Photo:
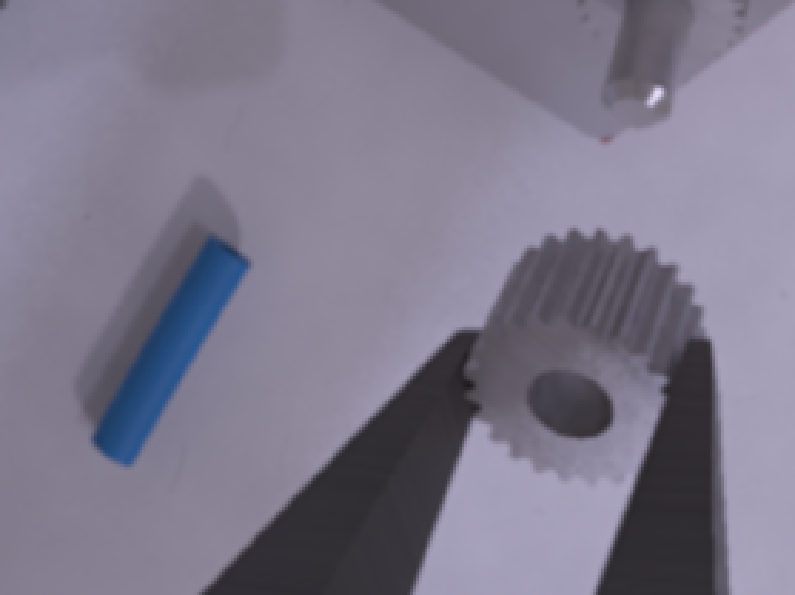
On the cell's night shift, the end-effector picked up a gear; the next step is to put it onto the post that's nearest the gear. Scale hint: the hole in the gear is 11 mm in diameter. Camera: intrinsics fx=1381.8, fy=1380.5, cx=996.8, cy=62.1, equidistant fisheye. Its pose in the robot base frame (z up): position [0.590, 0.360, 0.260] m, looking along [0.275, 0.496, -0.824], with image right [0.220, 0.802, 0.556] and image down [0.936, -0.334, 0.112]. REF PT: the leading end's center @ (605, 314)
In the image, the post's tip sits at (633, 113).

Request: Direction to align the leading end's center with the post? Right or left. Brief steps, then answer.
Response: Leading end at (605, 314), post at (633, 113)
Gap along the axis ≈ 34.0 mm
Pushed straight on, it lands at (648, 118)
Its miss has a component of 15.7 px right
Scale that way ≈ 6.85 px/mm
Offset = 15.7 / 6.85 = 2.3 mm
Answer: Left
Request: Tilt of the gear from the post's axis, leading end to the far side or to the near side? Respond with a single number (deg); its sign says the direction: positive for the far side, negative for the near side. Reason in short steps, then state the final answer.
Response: If it were straight, the gear would be seen about 59° from end-on
It's seen about 40° from end-on
Its back end leans 59 - 40 = 19° to the near side, so its leading end points to the far side
Answer: 19
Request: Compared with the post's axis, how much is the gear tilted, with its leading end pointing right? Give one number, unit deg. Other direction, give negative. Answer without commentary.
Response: 6
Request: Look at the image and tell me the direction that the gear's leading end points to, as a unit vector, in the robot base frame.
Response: [-0.17, 0.59, -0.79]
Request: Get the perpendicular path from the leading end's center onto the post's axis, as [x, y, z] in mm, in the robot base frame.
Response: [-1.3, -1.8, -0.7]
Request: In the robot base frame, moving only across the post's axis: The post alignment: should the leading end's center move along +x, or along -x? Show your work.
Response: Move right ≈ -2.3 mm, along [0.50, 0.79, 0.35]
Move to the far side ≈ -0.2 mm, along [0.72, -0.15, -0.68]
x: -2.3 × 0.5 + -0.2 × 0.72 = -1.3 mm
Answer: -x
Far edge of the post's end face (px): (630, 127)
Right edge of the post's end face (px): (655, 119)
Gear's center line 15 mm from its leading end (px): (577, 387)
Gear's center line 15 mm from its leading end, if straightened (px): (584, 414)
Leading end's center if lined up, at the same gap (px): (588, 309)
